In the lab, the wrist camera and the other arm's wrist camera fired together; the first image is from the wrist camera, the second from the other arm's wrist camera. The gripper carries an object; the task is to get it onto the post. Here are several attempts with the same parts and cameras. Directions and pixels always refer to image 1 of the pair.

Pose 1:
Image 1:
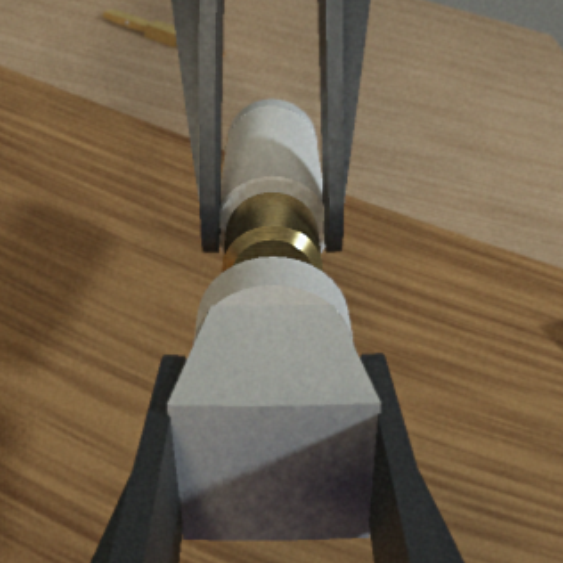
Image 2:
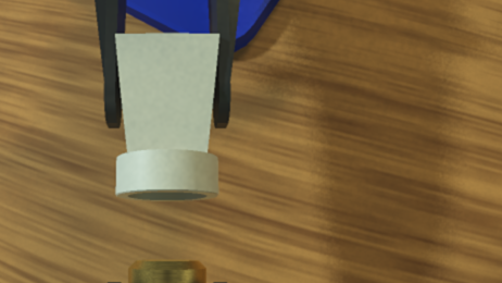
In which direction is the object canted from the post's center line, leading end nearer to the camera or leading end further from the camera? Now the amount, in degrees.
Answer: 0°
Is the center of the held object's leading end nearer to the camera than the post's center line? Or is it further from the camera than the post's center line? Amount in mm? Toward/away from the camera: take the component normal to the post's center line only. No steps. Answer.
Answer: 0.0 mm

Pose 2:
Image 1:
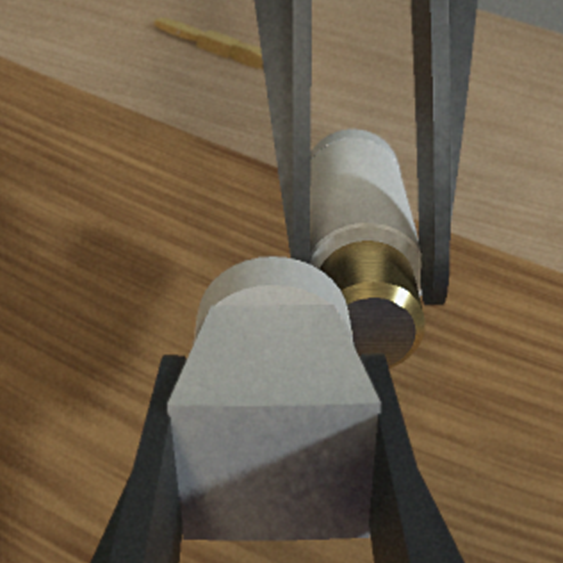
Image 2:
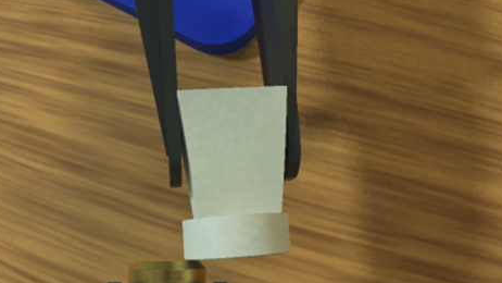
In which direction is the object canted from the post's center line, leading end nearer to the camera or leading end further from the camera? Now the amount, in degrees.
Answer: 0°
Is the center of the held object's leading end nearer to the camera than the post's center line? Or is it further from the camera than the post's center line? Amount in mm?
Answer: 3.9 mm nearer

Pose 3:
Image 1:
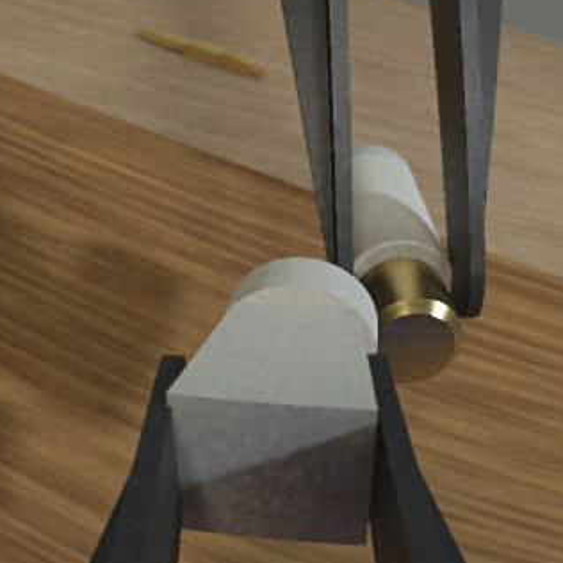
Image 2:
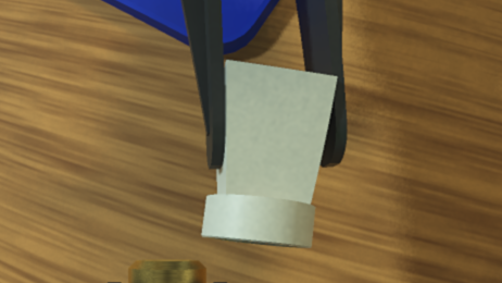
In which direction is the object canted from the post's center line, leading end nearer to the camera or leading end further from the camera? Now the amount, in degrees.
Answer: 2° further
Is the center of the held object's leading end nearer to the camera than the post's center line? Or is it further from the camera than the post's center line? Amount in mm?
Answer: 13.0 mm nearer
